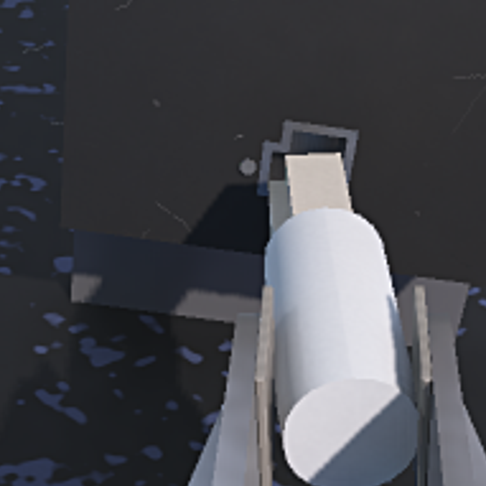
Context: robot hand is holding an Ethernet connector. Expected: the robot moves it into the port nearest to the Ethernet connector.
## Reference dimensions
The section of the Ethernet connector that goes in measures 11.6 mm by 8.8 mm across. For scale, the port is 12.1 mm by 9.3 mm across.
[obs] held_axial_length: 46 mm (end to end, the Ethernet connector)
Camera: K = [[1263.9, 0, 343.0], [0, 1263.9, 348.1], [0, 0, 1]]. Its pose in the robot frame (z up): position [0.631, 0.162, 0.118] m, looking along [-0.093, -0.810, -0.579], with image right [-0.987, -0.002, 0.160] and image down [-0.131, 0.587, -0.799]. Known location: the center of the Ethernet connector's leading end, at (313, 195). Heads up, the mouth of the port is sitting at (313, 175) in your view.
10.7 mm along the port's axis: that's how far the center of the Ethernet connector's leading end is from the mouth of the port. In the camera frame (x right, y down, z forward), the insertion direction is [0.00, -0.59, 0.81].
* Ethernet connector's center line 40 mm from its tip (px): (346, 399)
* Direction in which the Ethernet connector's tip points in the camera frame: [-0.10, -0.59, 0.80]
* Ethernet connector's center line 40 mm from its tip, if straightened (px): (304, 397)
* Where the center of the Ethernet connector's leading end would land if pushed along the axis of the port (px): (315, 155)

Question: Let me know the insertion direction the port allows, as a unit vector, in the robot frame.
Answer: [0.00, -1.00, 0.00]

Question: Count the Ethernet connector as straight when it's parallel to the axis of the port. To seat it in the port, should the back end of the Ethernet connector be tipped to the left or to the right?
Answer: left

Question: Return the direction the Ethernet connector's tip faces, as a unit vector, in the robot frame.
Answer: [0.10, -0.99, -0.01]

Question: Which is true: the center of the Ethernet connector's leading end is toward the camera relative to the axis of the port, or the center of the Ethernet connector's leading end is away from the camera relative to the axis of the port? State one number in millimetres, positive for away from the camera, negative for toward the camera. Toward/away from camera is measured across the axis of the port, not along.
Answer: -3

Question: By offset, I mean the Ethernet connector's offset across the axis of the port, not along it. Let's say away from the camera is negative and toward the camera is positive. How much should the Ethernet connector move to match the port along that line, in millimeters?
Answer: -3 mm

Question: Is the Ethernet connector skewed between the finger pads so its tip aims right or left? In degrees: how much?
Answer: Left, 6°

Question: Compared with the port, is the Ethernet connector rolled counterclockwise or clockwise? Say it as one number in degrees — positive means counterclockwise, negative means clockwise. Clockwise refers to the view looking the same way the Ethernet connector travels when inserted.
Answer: 9

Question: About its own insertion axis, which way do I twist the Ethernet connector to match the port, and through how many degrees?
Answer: Clockwise, through 9 degrees.
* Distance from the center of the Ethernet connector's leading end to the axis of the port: 3 mm
